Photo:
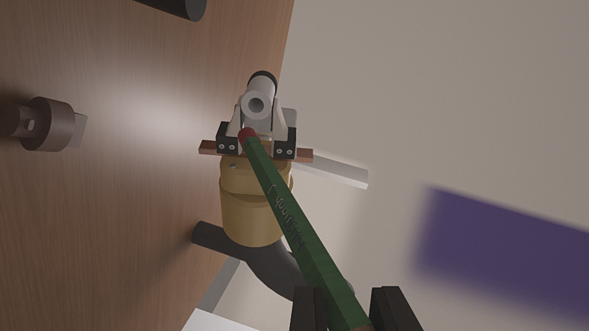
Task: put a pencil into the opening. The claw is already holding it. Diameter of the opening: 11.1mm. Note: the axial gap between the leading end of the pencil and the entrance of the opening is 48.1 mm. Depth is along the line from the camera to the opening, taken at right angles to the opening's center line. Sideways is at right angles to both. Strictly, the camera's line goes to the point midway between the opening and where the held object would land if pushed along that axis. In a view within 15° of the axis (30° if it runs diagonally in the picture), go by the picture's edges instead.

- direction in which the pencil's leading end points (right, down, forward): [-0.32, -0.44, 0.84]
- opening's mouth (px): (256, 105)

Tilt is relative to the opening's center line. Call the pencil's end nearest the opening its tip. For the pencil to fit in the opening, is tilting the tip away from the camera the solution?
No

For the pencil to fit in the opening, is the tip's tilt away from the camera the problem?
Yes
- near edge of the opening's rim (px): (258, 98)
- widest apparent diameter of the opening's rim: 16 px
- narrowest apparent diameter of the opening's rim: 15 px
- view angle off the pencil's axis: 24°
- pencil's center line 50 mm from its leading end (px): (269, 176)
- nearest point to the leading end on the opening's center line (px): (246, 132)

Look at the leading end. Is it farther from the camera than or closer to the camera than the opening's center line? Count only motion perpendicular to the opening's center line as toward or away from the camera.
farther

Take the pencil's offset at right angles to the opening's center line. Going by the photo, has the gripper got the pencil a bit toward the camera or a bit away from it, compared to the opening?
A bit away from the camera, 1.9 mm.
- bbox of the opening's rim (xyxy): [248, 97, 263, 113]
